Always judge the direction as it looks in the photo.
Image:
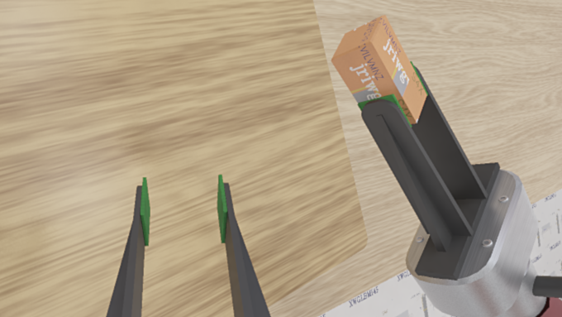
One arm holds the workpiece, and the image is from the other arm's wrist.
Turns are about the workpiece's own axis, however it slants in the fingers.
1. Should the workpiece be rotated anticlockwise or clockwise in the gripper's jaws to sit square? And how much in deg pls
5° clockwise
